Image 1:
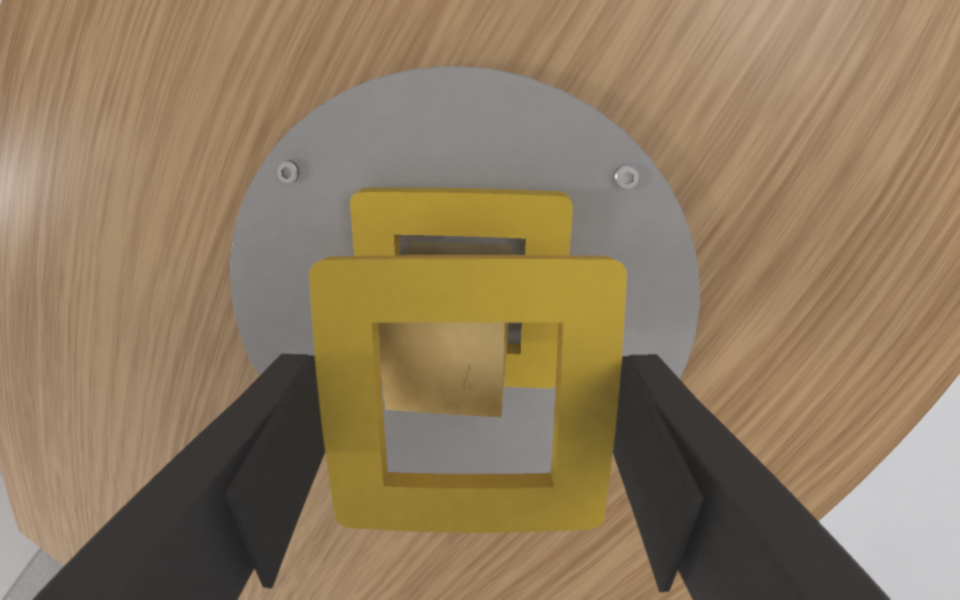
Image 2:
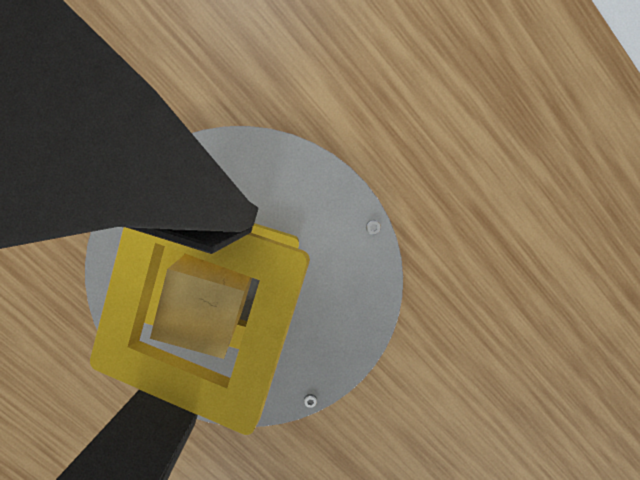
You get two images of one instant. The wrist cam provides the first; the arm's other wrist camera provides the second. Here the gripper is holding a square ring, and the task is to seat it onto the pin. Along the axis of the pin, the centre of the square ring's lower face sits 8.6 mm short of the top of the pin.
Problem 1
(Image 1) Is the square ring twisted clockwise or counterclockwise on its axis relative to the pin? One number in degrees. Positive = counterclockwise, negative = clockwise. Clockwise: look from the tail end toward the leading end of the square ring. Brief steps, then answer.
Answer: Across its leading end, its midline runs from [328, 396] to [610, 397]
Matched to the pin, that would run from [328, 394] to [610, 399]
So it's rolled about 1° counterclockwise
Final answer: 1
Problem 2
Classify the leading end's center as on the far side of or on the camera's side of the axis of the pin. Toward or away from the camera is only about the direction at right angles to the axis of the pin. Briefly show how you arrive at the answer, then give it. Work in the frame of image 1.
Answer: Image 1: leading end at [468, 399], pin at [440, 364]
Image 2: leading end at [200, 309], pin at [196, 315]
Let g be the gap along the axis, d the offset away from image 1's camera, and s the offset to the right in image 1
s ≈ 6.9 mm
In image 1 it looks 5.0 mm out along the axis: 0.56 g + 0.83 d - 0.05 s = 5.0
In image 2 it looks 0.1 mm across the axis (right is positive): 1.0 d - 0.09 s = 0.1
Solving: g = 8.5 mm, d = 0.7 mm
Final answer: Far side
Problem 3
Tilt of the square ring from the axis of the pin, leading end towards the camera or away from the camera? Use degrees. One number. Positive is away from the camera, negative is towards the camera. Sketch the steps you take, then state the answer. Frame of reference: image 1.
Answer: If it were straight, the square ring would be seen about 37° from end-on
It's seen about 23° from end-on
Its tail end leans 37 - 23 = 14° towards the camera, so its leading end points away from the camera
Final answer: 14
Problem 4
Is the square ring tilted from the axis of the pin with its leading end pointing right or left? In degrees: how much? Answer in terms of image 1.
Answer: 2 deg left
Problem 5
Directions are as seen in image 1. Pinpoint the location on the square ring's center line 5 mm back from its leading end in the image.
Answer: [467, 410]
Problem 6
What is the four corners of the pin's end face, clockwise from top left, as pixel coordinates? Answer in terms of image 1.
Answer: [374, 305], [505, 311], [501, 417], [385, 409]
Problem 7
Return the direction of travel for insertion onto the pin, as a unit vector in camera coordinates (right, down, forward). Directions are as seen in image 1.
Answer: [0.08, -0.43, 0.90]
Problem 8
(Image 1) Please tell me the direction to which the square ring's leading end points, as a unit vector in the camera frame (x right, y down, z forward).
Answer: [0.00, -0.21, 0.98]
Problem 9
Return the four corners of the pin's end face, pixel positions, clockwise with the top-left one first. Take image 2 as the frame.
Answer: [167, 268], [244, 291], [223, 359], [149, 338]
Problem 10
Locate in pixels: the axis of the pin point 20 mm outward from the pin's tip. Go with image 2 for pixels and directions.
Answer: [175, 346]
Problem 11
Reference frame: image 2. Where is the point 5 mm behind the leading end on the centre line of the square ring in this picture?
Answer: [192, 314]
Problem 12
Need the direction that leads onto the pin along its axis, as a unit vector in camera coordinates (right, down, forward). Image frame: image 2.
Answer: [-0.02, -0.20, 0.98]
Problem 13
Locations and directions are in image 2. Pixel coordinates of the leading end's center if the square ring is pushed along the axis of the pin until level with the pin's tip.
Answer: [207, 298]
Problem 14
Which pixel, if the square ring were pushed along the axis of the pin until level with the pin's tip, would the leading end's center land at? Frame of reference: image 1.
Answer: [472, 374]
